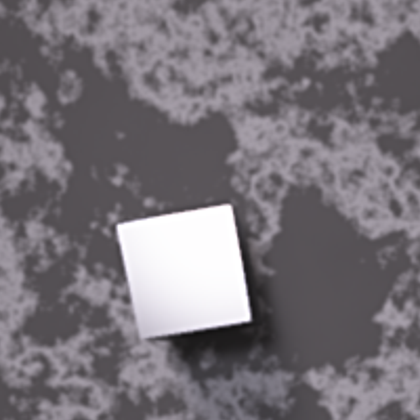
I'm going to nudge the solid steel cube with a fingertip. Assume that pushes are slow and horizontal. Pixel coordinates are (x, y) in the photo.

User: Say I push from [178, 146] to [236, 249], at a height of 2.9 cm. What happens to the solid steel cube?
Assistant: It slides, and turns clockwise by about 25° (seen from above).
